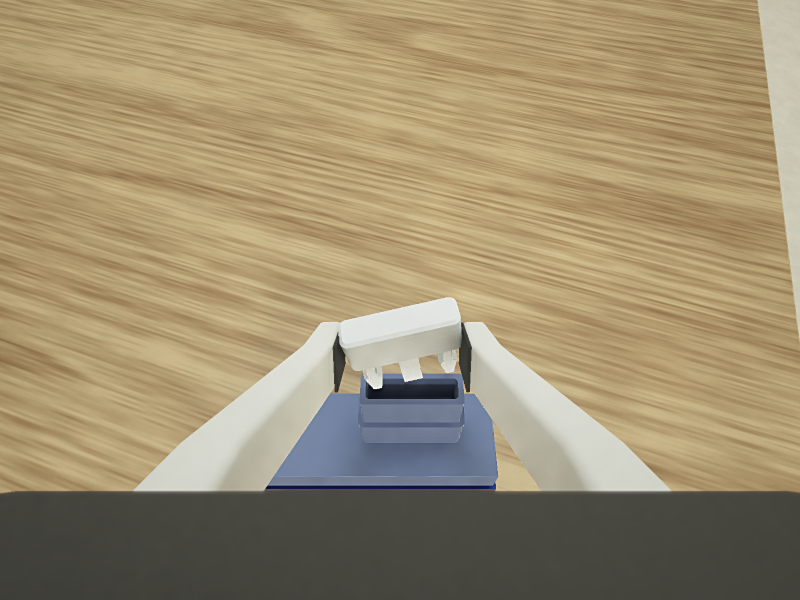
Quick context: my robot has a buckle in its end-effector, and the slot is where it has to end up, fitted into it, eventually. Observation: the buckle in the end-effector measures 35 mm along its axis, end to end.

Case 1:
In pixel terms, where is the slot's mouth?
[411, 388]
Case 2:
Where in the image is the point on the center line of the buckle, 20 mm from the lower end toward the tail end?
[404, 345]
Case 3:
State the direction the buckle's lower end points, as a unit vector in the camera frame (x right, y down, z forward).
[0.14, 0.55, 0.82]
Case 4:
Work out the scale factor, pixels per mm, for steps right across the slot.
2.8
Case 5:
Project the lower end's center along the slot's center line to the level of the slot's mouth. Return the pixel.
[411, 380]
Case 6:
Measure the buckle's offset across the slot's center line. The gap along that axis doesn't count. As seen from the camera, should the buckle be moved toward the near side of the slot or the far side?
near
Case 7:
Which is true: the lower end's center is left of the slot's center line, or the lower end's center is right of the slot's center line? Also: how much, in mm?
0.1 mm left
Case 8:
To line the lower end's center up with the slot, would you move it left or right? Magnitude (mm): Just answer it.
0.1 mm right
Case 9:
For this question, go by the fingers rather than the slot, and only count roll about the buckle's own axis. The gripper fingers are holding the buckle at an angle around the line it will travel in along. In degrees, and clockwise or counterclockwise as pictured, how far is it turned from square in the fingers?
10.1 degrees, counterclockwise
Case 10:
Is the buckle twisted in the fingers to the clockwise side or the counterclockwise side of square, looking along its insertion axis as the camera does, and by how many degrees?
the counterclockwise side, 10.1 degrees
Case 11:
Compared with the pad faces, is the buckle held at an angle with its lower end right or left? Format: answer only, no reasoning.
right
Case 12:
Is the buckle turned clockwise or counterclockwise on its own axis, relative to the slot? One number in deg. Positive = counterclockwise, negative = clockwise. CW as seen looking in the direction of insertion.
10.1
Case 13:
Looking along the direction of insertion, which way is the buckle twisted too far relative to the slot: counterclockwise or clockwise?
counterclockwise
